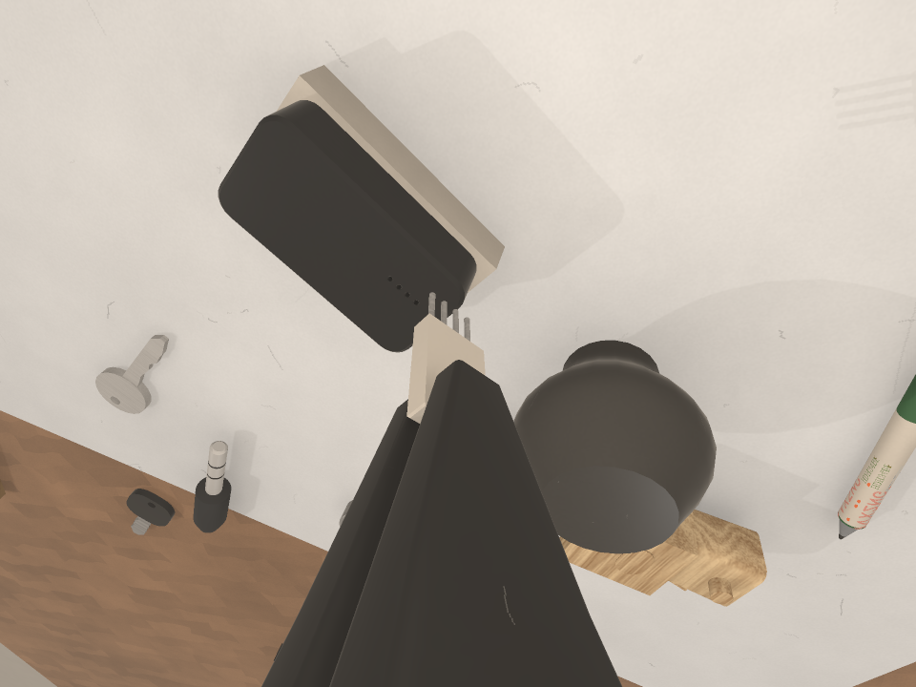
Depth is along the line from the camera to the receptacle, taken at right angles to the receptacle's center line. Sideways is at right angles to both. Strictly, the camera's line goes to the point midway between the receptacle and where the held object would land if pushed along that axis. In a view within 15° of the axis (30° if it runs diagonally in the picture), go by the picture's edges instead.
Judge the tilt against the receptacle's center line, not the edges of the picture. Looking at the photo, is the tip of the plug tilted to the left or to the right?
To the left.

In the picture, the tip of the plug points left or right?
left

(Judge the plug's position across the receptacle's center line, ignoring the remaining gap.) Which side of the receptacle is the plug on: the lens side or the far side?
the lens side

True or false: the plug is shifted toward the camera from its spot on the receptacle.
True

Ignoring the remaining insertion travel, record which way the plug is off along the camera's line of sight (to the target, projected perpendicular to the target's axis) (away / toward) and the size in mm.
Toward, 18.6 mm

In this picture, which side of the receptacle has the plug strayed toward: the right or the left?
It has strayed toward the right.
